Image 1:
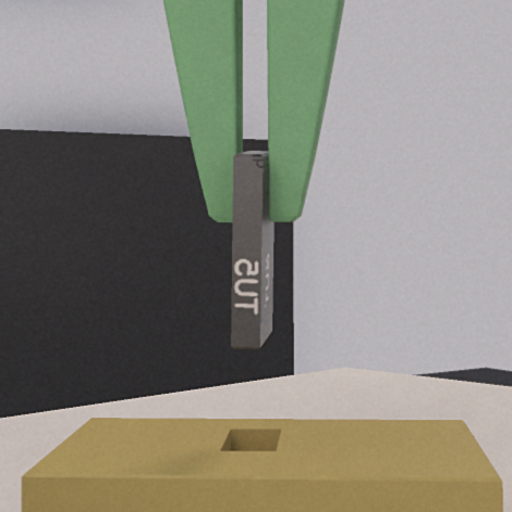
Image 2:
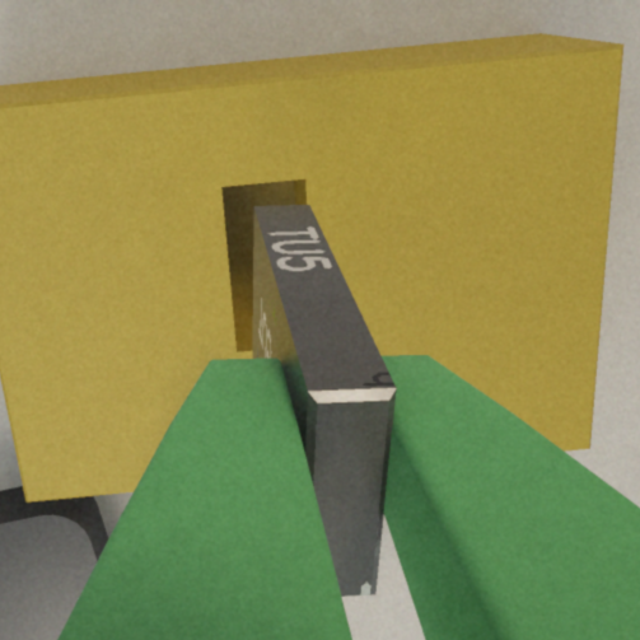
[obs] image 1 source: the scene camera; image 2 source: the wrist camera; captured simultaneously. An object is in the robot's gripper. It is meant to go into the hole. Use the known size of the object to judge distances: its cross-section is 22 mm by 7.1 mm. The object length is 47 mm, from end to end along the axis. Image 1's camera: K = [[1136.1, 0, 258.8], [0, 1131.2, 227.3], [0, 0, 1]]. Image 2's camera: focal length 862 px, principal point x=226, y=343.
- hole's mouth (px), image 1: x=252, y=439
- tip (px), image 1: x=252, y=340
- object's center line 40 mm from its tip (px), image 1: x=254, y=182
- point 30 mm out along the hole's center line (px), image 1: x=251, y=318
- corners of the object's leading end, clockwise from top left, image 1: x=247, y=332, x=269, y=333, x=257, y=349, x=234, y=348
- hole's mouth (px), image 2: x=269, y=268
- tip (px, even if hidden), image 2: x=279, y=282
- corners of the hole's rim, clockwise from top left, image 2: x=221, y=187, x=305, y=178, x=314, y=344, x=236, y=352
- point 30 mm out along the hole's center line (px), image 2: x=288, y=338
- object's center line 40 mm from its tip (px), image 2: x=330, y=455
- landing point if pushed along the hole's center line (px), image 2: x=265, y=235
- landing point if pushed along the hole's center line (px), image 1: x=252, y=435
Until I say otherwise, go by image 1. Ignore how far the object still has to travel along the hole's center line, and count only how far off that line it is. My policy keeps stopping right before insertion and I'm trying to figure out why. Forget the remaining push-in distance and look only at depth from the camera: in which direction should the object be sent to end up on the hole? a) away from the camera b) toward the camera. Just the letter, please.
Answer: b
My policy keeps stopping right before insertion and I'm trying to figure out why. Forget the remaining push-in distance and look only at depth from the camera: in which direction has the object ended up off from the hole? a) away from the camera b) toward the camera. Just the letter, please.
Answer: a
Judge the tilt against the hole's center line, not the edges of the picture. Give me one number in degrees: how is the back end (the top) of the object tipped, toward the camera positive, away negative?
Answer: +5°
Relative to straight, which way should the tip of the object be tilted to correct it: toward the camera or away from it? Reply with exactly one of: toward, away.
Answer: toward
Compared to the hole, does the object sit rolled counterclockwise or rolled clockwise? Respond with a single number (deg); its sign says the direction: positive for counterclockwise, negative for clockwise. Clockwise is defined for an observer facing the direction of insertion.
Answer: -5
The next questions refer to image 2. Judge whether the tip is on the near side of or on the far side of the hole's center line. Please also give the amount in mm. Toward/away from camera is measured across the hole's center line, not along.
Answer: near side, 5.5 mm
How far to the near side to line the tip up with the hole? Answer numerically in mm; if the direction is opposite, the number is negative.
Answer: -5.5
